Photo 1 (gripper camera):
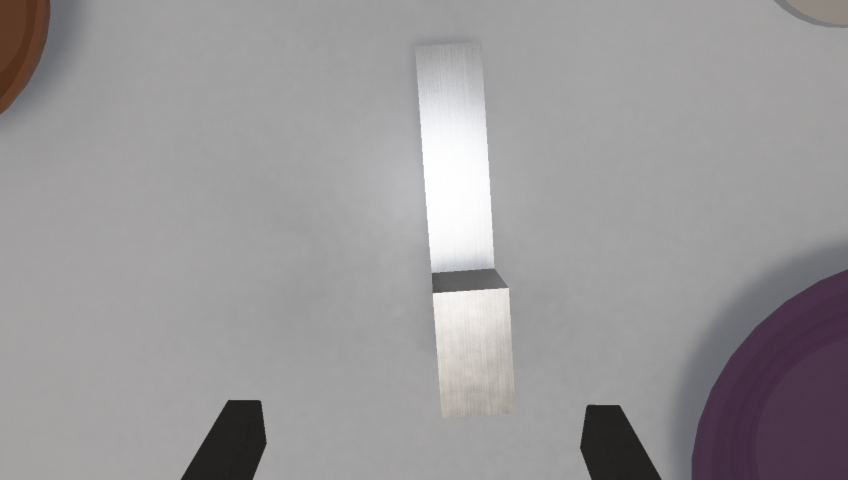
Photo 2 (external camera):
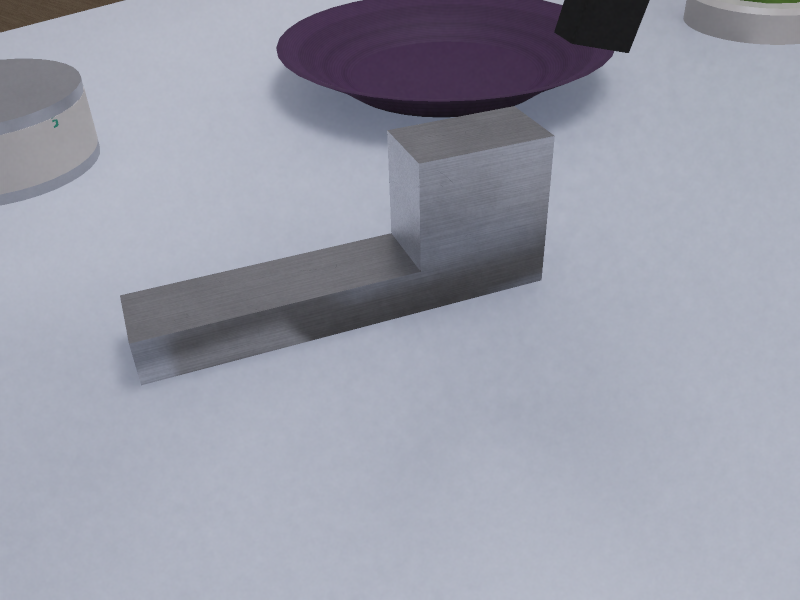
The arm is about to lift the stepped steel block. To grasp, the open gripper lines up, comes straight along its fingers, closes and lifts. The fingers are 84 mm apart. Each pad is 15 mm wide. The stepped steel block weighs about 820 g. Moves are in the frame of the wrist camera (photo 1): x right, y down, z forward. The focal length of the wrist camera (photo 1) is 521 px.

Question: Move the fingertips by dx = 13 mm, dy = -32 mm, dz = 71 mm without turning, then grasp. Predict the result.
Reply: It's held firmly, and lifts cleanly.
